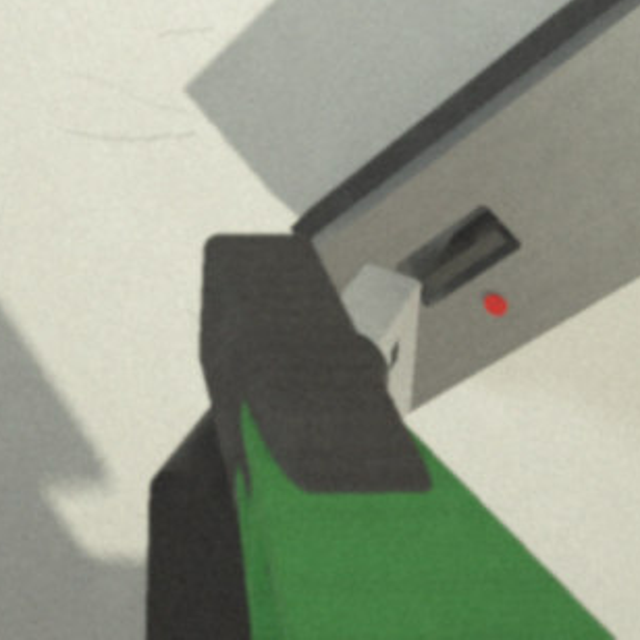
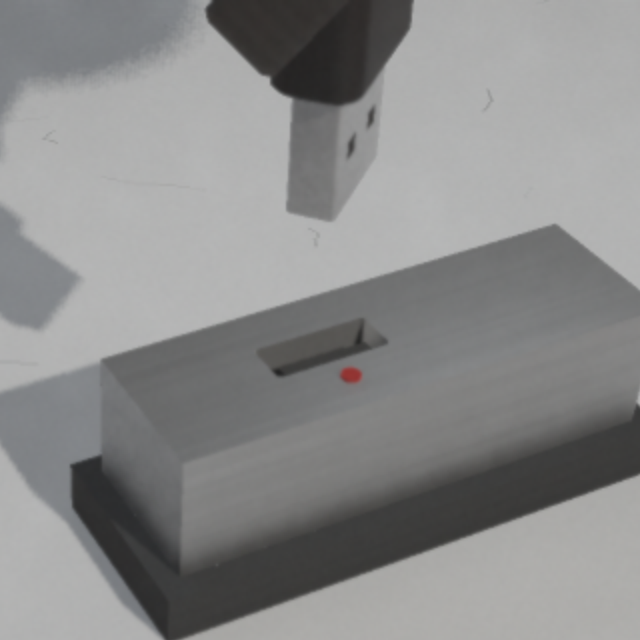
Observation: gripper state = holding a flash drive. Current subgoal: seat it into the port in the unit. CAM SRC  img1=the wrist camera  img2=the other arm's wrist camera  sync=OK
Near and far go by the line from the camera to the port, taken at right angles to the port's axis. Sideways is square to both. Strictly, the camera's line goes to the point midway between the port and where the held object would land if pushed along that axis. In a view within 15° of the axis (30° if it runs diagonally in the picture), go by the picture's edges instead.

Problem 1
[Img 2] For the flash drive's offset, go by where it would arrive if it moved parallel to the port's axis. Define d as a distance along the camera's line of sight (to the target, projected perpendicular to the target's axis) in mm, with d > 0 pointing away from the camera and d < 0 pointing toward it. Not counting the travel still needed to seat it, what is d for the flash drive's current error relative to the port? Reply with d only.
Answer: 0.9
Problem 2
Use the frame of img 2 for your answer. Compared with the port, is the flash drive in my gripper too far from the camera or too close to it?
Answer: It's too far from the camera.
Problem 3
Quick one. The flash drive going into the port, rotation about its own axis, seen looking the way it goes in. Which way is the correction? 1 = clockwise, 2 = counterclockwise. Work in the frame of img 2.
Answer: 1
